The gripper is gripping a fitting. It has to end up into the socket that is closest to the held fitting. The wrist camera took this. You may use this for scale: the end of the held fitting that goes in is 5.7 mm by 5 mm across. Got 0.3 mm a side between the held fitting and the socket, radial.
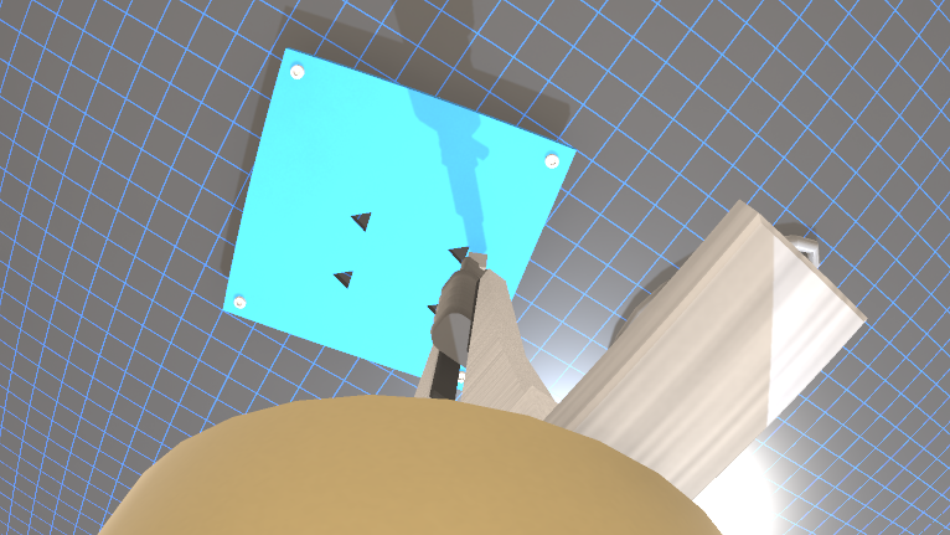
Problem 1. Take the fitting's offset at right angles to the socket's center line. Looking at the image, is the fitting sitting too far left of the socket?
No
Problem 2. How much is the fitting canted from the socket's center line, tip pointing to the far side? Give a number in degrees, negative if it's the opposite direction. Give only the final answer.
+6
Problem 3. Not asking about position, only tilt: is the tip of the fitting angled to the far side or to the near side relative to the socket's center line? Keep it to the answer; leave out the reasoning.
Far side
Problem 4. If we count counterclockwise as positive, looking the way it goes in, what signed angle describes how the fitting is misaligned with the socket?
-17°
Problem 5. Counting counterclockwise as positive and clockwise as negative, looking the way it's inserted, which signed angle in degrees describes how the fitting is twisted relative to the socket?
-17°
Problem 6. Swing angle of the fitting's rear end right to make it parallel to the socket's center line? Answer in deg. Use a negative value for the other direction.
+2
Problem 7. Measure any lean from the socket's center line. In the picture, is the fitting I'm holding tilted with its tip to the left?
No
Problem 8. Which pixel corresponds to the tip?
[477, 257]
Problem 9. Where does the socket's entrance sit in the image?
[459, 253]
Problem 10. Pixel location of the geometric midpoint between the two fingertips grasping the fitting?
[471, 304]
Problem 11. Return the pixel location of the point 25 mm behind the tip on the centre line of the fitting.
[473, 285]
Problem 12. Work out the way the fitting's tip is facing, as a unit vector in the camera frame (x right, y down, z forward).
[0.00, -0.33, 0.94]
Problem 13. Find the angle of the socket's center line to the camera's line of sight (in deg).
23
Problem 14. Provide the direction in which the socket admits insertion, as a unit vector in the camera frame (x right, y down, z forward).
[-0.01, -0.43, 0.90]
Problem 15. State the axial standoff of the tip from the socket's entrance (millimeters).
1.0
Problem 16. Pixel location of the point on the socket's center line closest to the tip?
[459, 255]
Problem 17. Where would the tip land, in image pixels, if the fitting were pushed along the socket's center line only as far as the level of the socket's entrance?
[477, 256]
